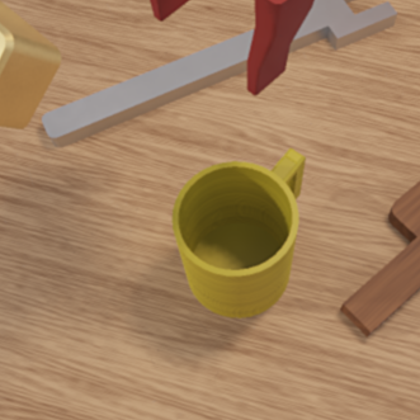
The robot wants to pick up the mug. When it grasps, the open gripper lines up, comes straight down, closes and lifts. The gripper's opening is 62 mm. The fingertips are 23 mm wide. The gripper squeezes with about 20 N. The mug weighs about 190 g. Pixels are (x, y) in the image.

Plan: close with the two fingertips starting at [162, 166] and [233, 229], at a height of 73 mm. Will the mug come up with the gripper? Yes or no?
Yes
